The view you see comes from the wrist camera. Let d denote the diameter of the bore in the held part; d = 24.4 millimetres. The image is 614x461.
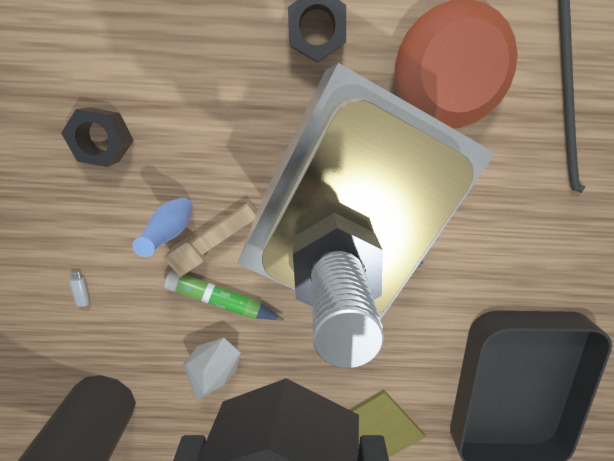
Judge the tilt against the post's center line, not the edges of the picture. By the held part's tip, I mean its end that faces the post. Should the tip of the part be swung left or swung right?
It should be swung left.
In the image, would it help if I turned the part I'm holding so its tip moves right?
No
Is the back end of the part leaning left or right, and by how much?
Left, 9°
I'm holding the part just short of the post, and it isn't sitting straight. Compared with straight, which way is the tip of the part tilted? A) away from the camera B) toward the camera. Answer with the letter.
B
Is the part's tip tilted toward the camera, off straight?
Yes.
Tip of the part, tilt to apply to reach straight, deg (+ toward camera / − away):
-4°
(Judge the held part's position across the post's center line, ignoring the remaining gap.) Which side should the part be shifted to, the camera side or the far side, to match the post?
The camera side, 15.1 mm.
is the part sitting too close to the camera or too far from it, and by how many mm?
too far from the camera, 15.1 mm
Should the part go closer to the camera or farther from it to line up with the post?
Closer
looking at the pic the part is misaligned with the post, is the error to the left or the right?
to the left
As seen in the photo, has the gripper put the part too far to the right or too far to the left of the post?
It has put it too far to the left.
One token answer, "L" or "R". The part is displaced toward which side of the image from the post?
L
